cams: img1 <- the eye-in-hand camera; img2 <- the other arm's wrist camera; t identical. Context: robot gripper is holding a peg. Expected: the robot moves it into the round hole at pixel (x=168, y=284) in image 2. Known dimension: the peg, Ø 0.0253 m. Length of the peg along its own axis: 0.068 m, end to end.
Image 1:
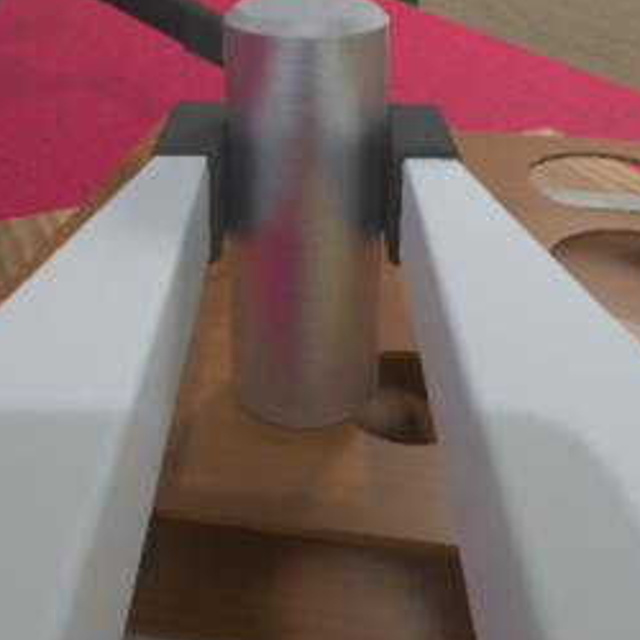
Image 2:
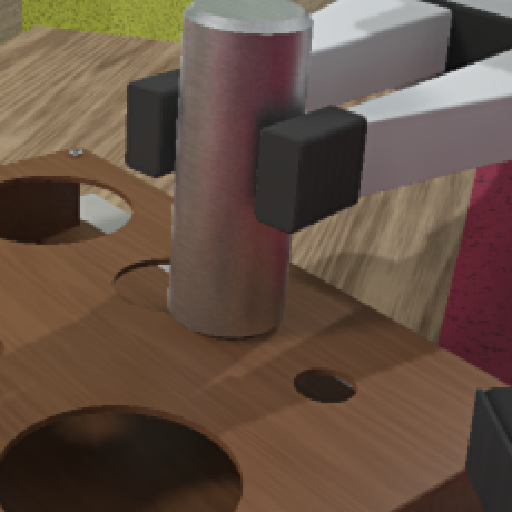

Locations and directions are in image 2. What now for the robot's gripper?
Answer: Shift the peg 12.9 mm to the left and 12.5 mm further from the camera. Then slide it straight in.
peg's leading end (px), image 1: (304, 387)
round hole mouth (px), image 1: (407, 394)
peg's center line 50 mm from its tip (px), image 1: (305, 116)
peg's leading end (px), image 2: (225, 314)
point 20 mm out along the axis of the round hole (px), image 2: (172, 203)
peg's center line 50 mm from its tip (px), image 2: (242, 94)
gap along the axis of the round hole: 0.2 mm
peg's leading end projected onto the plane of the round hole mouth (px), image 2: (225, 315)
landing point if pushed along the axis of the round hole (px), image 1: (304, 388)
